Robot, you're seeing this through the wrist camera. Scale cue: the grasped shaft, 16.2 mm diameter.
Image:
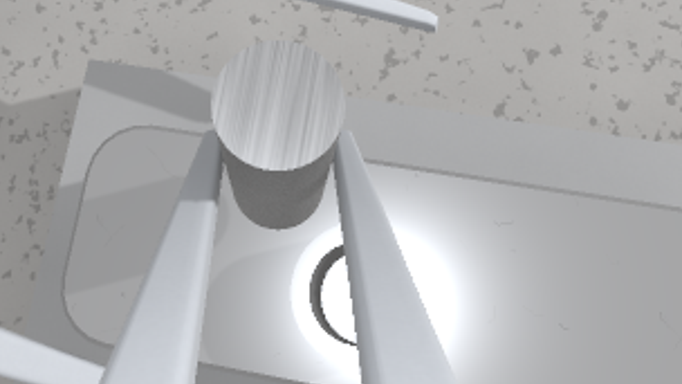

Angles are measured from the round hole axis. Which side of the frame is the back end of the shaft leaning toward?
Right

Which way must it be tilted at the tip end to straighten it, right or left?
right

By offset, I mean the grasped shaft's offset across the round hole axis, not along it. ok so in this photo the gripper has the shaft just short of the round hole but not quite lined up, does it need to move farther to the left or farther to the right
farther to the right

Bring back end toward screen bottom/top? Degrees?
Toward screen bottom, 2°

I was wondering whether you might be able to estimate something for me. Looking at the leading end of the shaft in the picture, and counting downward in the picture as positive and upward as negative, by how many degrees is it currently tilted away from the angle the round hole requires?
+2°

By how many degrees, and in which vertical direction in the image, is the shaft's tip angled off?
2° down

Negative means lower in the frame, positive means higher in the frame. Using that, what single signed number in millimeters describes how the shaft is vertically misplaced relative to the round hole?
+18.7 mm
